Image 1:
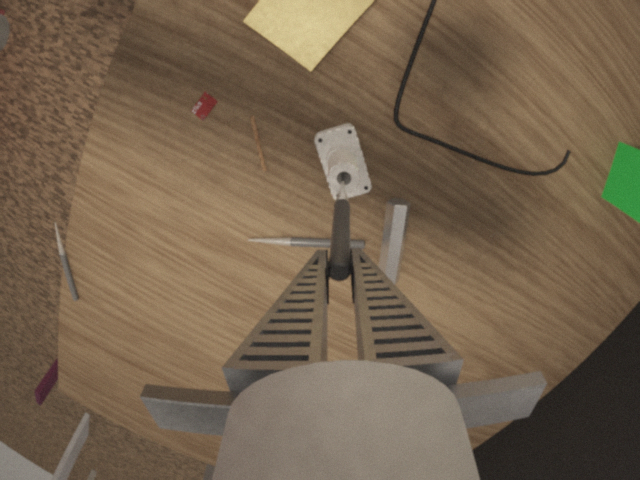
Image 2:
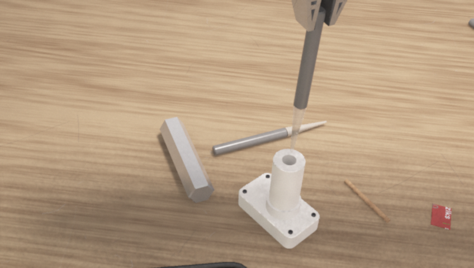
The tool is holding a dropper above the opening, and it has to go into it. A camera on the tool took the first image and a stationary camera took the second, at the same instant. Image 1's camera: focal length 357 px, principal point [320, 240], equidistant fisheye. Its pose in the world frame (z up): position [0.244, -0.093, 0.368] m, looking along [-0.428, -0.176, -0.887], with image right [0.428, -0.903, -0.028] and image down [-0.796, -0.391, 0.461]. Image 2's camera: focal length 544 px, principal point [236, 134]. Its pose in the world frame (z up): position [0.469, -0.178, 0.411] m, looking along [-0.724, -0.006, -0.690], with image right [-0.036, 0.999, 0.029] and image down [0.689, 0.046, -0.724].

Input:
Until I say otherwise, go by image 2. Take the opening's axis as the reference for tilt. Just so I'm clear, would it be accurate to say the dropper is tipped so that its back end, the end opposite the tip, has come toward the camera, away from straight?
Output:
No
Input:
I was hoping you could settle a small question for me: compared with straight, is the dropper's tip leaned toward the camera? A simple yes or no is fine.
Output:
Yes
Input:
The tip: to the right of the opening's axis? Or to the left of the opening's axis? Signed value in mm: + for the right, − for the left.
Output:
0.9
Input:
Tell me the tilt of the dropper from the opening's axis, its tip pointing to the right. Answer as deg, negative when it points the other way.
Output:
-2
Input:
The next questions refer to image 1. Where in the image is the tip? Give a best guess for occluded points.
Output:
[342, 182]
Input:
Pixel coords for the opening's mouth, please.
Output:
[344, 178]
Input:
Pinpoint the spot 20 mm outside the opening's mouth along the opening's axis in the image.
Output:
[345, 186]
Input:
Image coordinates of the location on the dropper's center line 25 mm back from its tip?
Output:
[342, 193]
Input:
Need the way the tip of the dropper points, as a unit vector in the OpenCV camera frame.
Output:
[0.07, -0.47, 0.88]
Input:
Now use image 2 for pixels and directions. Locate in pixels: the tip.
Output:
[291, 151]
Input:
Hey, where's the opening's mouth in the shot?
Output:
[289, 159]
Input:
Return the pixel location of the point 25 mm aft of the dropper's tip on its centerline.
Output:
[296, 127]
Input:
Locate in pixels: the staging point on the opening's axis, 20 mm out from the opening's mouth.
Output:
[291, 141]
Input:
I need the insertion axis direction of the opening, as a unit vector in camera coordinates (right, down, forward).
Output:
[-0.03, 0.72, 0.69]
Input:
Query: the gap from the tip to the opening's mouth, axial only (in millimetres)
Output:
8.3
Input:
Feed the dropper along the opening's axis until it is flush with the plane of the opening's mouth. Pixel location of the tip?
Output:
[290, 159]
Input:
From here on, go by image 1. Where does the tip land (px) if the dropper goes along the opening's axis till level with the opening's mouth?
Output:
[342, 178]
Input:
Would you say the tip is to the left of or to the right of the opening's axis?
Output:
Left
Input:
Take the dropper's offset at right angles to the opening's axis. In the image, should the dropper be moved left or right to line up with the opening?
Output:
Right
